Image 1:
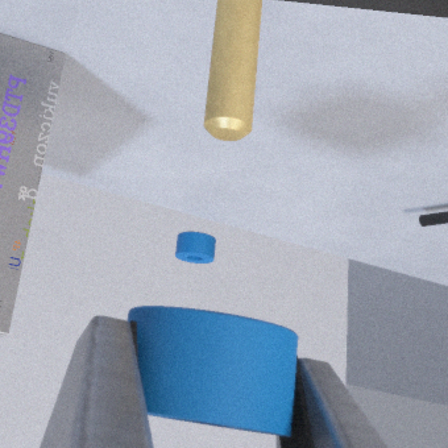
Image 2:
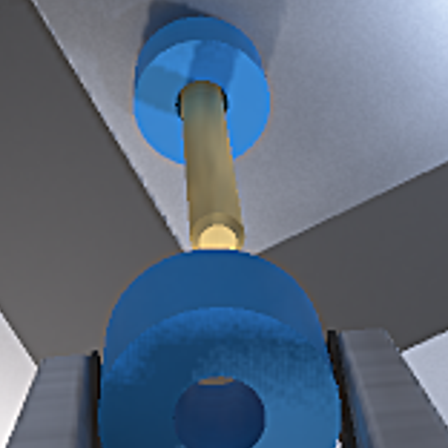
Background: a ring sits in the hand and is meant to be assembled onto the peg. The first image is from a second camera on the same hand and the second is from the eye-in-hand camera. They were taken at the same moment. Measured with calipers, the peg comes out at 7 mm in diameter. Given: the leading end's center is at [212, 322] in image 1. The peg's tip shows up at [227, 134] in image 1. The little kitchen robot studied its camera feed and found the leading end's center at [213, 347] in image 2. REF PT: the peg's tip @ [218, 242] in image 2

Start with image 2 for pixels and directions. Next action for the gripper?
Swing the ring's back end 4 deg to the far side, pivoting on its leading end. Move the ring 2 mm right and 3 mm to the far side. Then push it straight on.
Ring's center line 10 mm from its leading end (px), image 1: [203, 403]
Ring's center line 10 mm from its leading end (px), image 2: [218, 404]
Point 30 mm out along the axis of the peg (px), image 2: [235, 395]
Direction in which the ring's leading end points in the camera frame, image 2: [0.00, -0.20, 0.98]
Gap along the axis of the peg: 26 mm
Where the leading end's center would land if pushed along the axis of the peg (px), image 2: [202, 224]
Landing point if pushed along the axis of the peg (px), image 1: [229, 143]
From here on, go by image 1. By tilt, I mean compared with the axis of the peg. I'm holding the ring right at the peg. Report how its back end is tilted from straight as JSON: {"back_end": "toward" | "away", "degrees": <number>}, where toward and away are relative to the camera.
{"back_end": "away", "degrees": 4}
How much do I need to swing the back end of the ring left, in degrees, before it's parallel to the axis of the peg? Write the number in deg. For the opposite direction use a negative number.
-2
